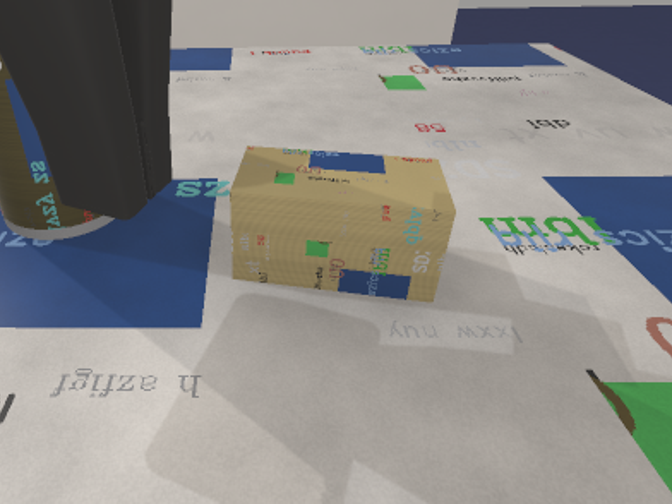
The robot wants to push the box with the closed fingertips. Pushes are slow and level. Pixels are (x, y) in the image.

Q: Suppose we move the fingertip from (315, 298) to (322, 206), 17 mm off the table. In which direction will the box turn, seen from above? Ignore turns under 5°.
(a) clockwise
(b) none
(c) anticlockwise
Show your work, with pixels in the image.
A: In the image, it goes mostly up.
The center of mass is at (334, 219).
The push's line passes left of the center of mass.
Pushing up, left of the center of mass, turns it clockwise.
Answer: a
